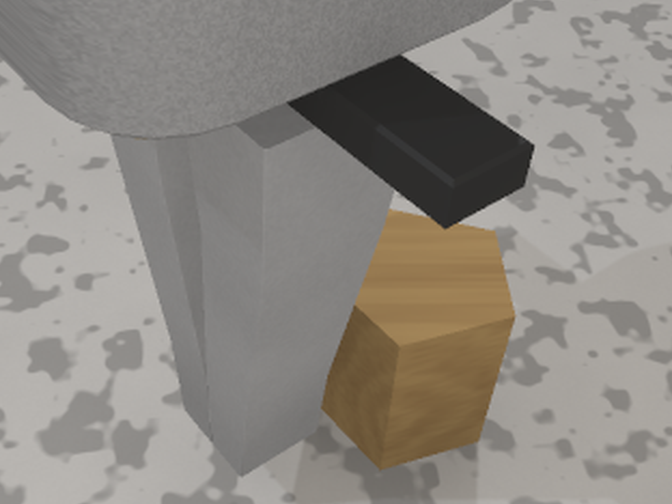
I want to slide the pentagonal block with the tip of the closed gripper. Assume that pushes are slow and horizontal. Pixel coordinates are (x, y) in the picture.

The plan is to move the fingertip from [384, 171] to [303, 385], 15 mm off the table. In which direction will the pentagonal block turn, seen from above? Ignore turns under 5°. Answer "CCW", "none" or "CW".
CCW
